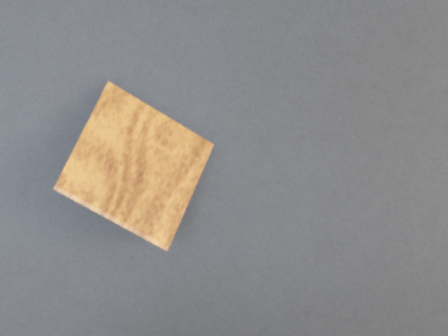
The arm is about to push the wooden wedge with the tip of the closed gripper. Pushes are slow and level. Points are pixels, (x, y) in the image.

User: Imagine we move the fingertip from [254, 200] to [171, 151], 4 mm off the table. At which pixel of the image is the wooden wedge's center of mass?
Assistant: [128, 178]

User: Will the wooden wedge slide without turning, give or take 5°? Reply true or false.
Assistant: false
